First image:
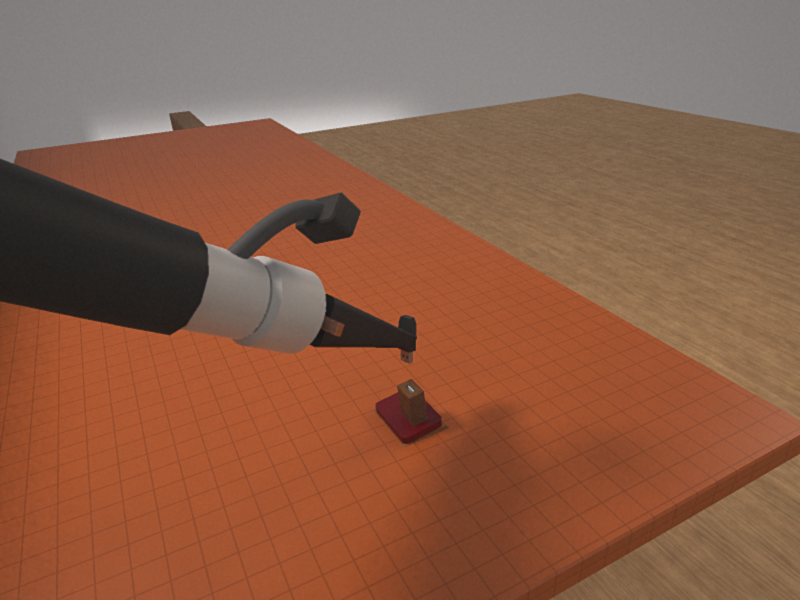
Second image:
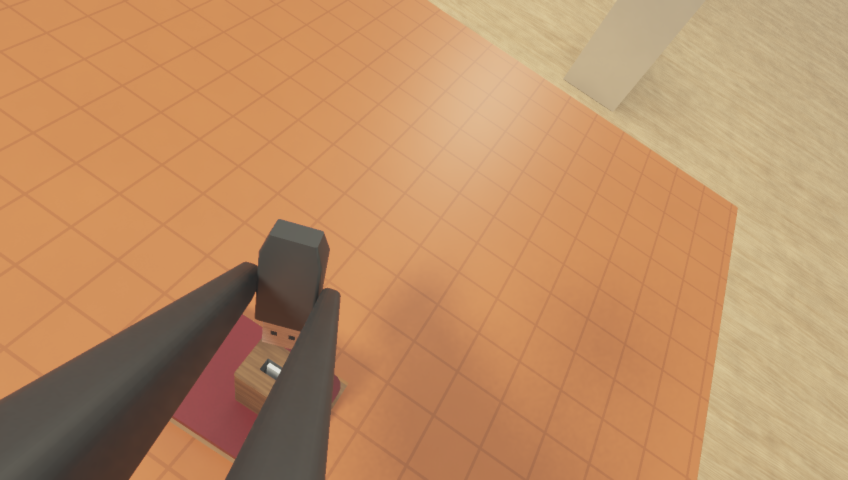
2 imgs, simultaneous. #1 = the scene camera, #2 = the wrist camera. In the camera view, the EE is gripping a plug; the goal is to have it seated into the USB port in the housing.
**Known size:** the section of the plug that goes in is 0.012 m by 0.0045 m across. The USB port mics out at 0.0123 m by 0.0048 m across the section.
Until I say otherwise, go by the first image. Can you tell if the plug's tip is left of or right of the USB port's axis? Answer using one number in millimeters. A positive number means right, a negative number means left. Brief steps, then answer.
Leading end at (406,361), USB port at (410,388)
Gap along the axis ≈ 31.9 mm
Pushed straight in, it lands at (410,387)
Its miss has a component of 0.4 px right
Scale that way ≈ 1.03 px/mm
Offset = 0.4 / 1.03 = 0.4 mm
So: 0.4
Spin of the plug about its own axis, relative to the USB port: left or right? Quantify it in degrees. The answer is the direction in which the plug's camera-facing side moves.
Right, 16 degrees
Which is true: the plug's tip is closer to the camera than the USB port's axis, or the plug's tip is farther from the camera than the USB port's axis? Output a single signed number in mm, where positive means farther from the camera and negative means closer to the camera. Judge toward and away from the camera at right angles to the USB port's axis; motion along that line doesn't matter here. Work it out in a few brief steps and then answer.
The first image: leading end at (406,361), USB port at (410,388)
The second image: leading end at (283,341), USB port at (278,373)
Let g be the gap along the axis, d the offset away from the first image's camera, and s the offset to the right in the first image
s ≈ 0.4 mm
In the first image it looks 25.1 mm out along the axis: 0.76 g + 0.65 d = 25.1
In the second image it looks -0.4 mm across the axis (right is positive): -0.65 d + 0.76 s = -0.4
Solving: g = 32.1 mm, d = 1.1 mm
So: 1.1
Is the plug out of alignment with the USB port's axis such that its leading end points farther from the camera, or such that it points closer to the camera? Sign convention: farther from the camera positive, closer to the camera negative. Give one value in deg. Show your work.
Leading end at (406,361)
30 mm back along its center line: (407,331)
If it were straight, that would be at (402,335)
The difference has a component of 4.9 px farther from the camera
At about 0.62 px/mm, that's 4.9 / 0.62 = 7.9 mm
Its back end leans asin(7.9 / 30) = 15° that way, so its leading end points closer to the camera
So: -15
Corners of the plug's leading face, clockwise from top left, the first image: (400,360), (403,359), (412,362), (409,364)
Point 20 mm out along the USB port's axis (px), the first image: (407,372)
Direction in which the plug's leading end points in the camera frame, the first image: [-0.02, 0.96, 0.27]
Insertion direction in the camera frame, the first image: [0.13, 0.84, 0.52]
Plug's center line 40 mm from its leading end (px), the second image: (295,245)
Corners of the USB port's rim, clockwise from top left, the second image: (268,358), (297,377), (289,389), (259,369)
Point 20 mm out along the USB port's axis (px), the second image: (282,356)
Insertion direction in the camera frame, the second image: [-0.29, 0.48, 0.83]
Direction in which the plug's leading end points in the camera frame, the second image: [-0.25, 0.73, 0.64]
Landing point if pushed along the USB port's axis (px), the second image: (277,369)
